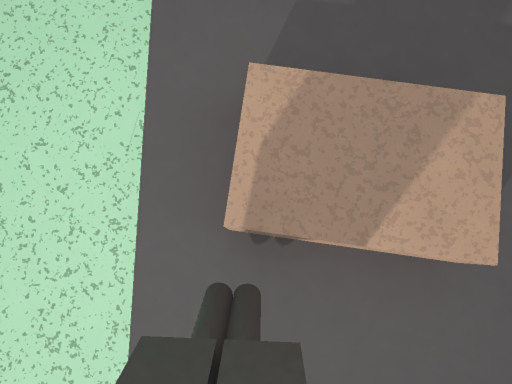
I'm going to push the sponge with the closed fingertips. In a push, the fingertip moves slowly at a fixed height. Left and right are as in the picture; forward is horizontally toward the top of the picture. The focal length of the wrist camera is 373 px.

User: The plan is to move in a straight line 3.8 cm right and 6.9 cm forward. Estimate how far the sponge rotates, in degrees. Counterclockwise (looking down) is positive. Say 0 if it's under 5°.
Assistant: -29

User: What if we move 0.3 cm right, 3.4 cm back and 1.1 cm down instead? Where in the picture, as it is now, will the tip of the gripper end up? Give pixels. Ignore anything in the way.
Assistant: [241, 377]
